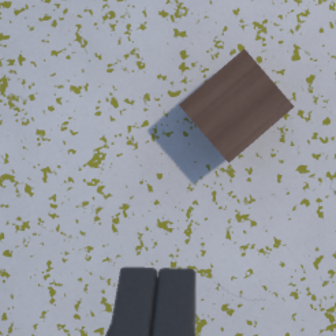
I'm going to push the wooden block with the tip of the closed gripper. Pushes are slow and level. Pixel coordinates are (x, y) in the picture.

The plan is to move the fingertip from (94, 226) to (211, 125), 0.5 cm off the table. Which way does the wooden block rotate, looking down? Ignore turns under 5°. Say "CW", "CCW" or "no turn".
no turn
